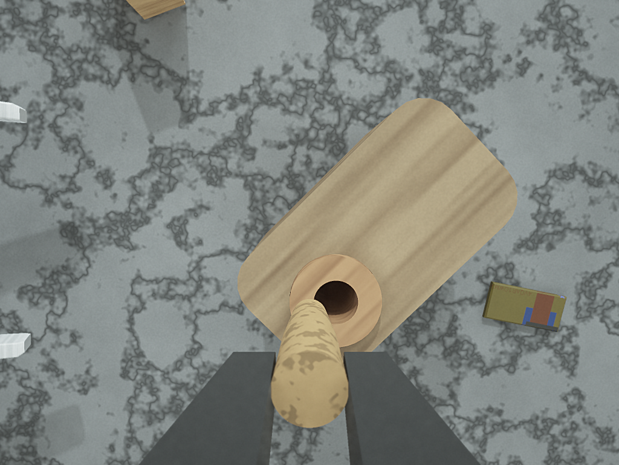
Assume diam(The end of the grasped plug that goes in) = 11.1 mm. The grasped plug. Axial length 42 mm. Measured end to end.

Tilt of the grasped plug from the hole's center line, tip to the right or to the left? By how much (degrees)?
0°
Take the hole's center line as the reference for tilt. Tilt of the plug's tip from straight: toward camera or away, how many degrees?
Away, 2°
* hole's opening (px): [335, 302]
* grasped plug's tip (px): [309, 315]
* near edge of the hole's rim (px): [332, 280]
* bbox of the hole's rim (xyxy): [313, 280, 357, 324]
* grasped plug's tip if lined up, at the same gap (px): [339, 314]
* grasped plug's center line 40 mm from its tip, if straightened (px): [313, 392]
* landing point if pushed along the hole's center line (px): [309, 303]
